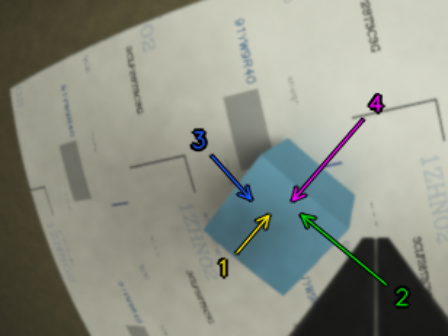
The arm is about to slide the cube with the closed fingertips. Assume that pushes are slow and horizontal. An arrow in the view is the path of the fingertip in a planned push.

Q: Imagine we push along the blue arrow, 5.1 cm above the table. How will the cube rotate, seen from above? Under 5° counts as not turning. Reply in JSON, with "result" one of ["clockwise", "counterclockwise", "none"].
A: {"result": "none"}
